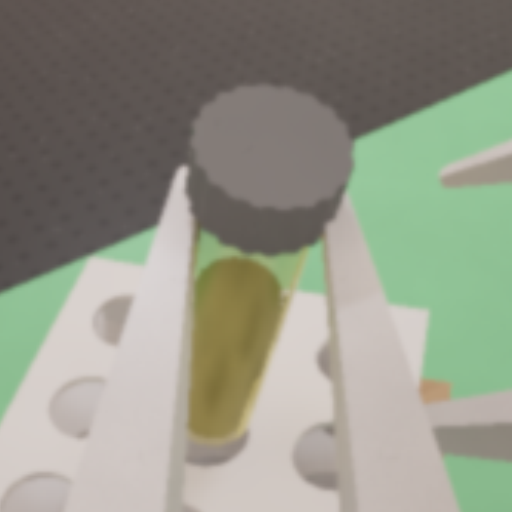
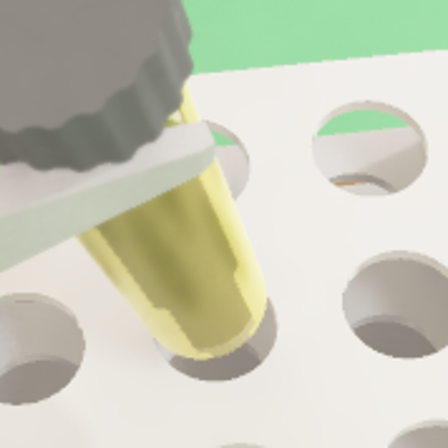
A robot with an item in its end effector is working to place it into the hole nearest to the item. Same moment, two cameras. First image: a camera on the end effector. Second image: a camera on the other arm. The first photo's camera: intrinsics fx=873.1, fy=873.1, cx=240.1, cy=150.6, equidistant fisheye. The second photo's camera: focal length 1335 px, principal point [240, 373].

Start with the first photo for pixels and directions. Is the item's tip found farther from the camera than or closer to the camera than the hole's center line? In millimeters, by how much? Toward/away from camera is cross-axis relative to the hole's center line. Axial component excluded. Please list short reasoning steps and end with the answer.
The first photo: leading end at [210, 408], hole at [207, 432]
The second photo: leading end at [204, 299], hole at [214, 325]
Let g be the gap along the axis, d the offset away from the first photo's camera, and s the offset to the right in the first photo
s ≈ 1.5 mm
In the first photo it looks 6.7 mm out along the axis: 0.58 g + 0.81 d = 6.7
In the second photo it looks -2.0 mm across the axis (right is positive): 0.89 d + 0.45 s = -2.0
Solving: g = 15.7 mm, d = -3.0 mm
=> Closer, 3.0 mm

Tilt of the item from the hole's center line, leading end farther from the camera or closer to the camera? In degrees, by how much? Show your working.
Leading end at [210, 408]
50 mm back along its center line: [231, 321]
If it were straight, that would be at [201, 283]
The difference has a component of 35.0 px closer to the camera
At about 3.0 px/mm, that's 35.0 / 3.0 = 11.7 mm
Its rear end leans asin(11.7 / 50) = 14° that way, so its leading end points farther from the camera
=> Farther, 14 degrees

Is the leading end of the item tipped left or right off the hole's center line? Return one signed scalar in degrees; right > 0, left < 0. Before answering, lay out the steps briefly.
Leading end at [210, 408]
50 mm back along its center line: [231, 321]
If it were straight, that would be at [201, 283]
The difference has a component of 26.5 px right
At about 4.2 px/mm, that's 26.5 / 4.2 = 6.3 mm
Its rear end leans asin(6.3 / 50) = 7° that way, so its leading end points left
=> -7
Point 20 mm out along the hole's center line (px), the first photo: [203, 391]
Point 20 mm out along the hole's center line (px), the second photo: [214, 275]
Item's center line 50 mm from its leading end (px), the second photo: [151, 207]
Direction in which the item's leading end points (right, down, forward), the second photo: [0.13, 0.22, 0.97]
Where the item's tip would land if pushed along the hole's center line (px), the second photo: [204, 337]
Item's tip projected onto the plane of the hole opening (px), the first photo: [213, 439]

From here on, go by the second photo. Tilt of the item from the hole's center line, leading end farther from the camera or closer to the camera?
Farther

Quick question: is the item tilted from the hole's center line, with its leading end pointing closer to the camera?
No
